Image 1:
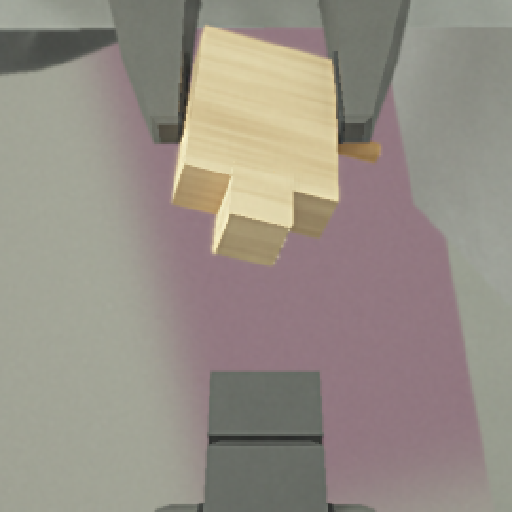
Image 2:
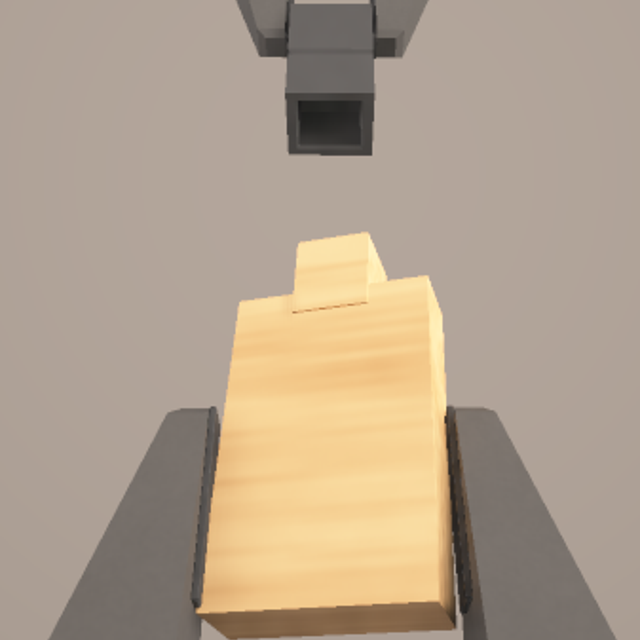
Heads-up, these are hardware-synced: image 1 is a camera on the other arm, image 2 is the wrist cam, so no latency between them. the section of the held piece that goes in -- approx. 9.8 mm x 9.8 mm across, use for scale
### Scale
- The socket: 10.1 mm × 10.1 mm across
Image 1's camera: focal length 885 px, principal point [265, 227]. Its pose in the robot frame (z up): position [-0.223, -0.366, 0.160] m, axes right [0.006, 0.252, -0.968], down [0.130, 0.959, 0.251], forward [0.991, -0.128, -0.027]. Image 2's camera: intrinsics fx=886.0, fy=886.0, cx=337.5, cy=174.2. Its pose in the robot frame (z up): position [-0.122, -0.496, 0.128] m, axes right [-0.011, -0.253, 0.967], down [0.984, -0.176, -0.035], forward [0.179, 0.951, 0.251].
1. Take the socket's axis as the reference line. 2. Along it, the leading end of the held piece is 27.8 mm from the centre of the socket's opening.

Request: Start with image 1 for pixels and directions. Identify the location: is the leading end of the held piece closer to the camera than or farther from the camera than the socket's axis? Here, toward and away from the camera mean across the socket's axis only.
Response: Closer
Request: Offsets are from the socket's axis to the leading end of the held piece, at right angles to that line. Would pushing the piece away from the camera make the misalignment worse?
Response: No
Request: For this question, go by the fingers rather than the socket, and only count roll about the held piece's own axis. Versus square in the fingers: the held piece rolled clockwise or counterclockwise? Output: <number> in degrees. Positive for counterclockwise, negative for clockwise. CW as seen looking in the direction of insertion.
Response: 16.7
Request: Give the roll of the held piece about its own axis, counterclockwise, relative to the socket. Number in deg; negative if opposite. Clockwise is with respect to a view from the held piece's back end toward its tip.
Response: 16.7
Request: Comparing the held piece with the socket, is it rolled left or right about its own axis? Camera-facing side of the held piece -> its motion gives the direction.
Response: Right
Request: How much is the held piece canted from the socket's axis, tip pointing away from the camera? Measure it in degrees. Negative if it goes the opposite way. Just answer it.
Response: 0.5
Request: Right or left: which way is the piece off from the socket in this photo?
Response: It's off to the left.
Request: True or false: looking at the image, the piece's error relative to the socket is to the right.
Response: False
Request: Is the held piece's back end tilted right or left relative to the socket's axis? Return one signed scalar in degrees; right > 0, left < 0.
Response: 2.2
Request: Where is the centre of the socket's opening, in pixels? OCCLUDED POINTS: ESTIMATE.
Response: [265, 401]
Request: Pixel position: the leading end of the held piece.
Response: [251, 240]
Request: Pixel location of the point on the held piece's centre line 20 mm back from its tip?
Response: [257, 154]
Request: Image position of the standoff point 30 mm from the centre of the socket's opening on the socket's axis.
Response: [265, 238]
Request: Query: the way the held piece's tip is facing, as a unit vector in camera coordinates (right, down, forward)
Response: [-0.04, 0.71, -0.70]
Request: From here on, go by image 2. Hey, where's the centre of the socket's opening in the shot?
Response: [330, 125]
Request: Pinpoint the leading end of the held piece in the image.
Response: [343, 258]
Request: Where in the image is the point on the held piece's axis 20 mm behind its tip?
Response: [337, 388]
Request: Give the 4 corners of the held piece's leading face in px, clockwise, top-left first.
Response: [300, 242], [367, 232], [384, 273], [321, 282]
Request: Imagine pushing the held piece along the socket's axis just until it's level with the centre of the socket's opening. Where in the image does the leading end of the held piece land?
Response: [343, 117]
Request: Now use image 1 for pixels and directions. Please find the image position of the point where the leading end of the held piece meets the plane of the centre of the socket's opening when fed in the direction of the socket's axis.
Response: [249, 394]
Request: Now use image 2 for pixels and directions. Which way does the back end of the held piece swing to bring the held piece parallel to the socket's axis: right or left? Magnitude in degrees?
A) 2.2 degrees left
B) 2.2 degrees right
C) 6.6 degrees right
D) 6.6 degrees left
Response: B
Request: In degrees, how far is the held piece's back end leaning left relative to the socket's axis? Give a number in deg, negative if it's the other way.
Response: 2.2
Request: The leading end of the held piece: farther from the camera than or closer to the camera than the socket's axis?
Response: Closer
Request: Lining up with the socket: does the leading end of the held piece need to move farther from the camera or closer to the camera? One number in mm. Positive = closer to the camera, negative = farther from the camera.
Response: -1.8
